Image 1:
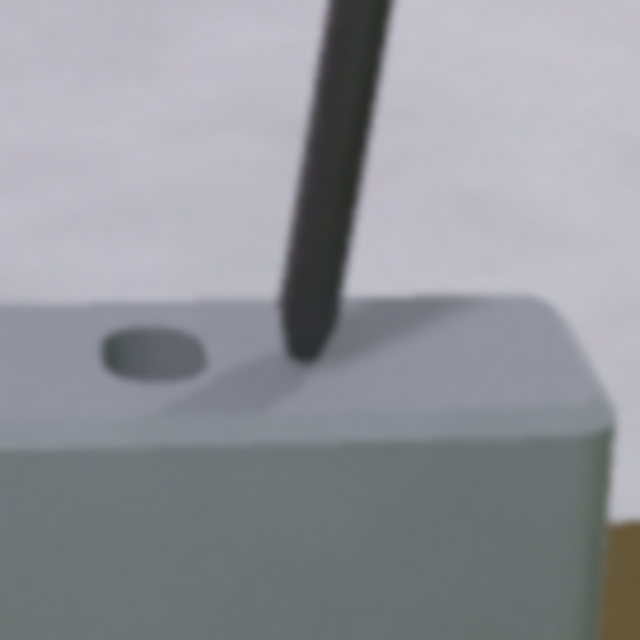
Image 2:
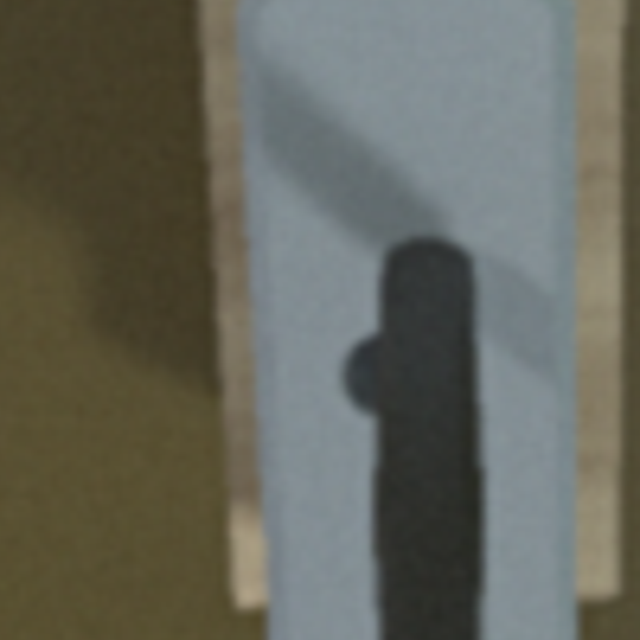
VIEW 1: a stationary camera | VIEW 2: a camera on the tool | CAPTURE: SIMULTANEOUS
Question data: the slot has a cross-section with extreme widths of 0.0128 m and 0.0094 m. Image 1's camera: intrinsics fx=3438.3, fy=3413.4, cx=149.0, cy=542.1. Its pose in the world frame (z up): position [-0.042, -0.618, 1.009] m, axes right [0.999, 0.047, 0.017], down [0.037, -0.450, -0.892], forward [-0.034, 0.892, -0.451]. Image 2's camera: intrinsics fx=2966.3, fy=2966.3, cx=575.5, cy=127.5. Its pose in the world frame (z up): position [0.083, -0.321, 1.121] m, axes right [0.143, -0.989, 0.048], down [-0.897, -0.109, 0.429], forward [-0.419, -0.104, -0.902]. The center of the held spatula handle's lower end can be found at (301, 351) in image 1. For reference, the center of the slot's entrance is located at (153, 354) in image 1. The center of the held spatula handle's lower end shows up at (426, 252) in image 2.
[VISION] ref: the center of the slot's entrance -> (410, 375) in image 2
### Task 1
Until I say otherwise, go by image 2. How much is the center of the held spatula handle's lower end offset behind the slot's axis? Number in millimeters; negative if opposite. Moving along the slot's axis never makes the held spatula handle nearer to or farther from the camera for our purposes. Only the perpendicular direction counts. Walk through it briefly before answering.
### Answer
Image 2: leading end at (426, 252), slot at (410, 375)
Image 1: leading end at (301, 351), slot at (153, 354)
Let g be the gap along the axis, d the offset away from image 2's camera, and s the offset to the right in image 2
s ≈ 1.5 mm
In image 2 it looks -11.0 mm out along the axis: 0.5 g + 0.86 d = -11.0
In image 1 it looks 0.5 mm out along the axis: 0.92 g - 0.03 d - 0.4 s = 0.5
Solving: g = 0.8 mm, d = -13.2 mm
Final answer: -13.2
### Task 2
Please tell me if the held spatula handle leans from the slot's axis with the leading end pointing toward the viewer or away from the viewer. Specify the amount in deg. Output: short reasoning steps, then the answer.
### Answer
Leading end at (426, 252)
50 mm back along its center line: (429, 497)
If it were straight, that would be at (428, 567)
The difference has a component of 67.3 px toward the viewer
At about 11.47 px/mm, that's 67.3 / 11.47 = 5.9 mm
Its rear end leans asin(5.9 / 50) = 7° that way, so its leading end points away from the viewer
Final answer: 7° away
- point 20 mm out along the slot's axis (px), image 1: (157, 144)
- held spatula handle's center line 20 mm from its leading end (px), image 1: (336, 142)
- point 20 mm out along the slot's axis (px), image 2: (409, 494)
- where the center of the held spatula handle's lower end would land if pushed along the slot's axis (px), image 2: (426, 248)
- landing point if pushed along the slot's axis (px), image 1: (300, 359)
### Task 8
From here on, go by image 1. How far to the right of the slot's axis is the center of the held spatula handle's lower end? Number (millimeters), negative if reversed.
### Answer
13.2
